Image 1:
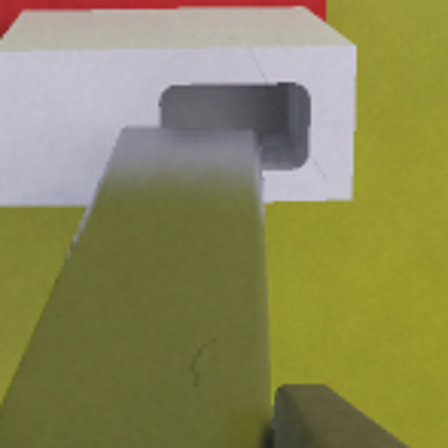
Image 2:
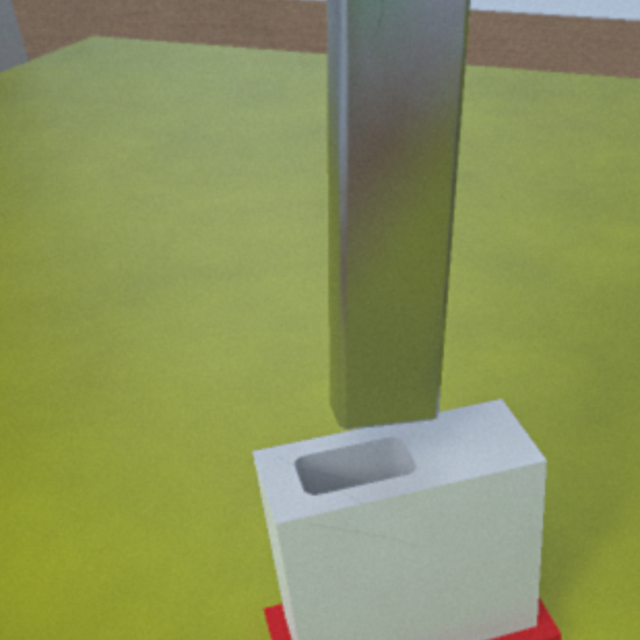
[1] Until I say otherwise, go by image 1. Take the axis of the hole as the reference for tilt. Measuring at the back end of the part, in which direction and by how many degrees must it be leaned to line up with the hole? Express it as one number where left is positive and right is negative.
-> -6°

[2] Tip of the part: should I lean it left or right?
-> Left.

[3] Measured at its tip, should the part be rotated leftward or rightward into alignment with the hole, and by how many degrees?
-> Leftward, 6°

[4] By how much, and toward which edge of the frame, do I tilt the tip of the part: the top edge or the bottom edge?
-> 2° toward the bottom edge

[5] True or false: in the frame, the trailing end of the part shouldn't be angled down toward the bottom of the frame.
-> True

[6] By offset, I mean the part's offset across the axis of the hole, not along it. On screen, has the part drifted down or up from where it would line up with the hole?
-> Down

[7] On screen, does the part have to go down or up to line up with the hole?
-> Up

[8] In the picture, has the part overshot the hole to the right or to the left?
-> It has overshot to the left.

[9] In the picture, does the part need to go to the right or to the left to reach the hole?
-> It needs to go to the right.
